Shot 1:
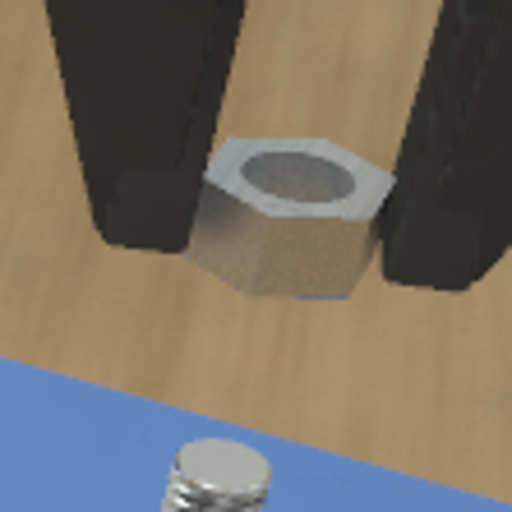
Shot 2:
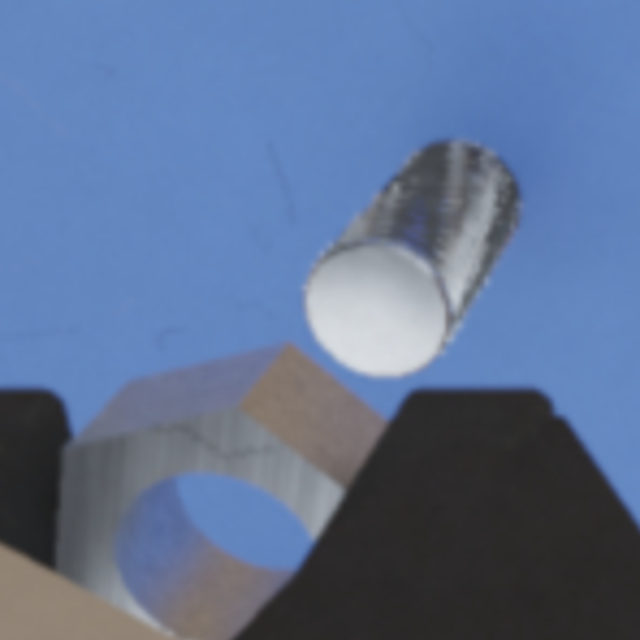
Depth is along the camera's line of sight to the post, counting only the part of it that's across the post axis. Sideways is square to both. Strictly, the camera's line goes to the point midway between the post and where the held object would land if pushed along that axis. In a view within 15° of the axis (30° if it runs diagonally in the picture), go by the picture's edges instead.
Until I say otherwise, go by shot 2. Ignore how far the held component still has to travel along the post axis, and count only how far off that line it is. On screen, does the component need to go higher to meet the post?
Yes

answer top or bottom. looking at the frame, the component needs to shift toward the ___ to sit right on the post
top

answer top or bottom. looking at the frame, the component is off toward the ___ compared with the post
bottom
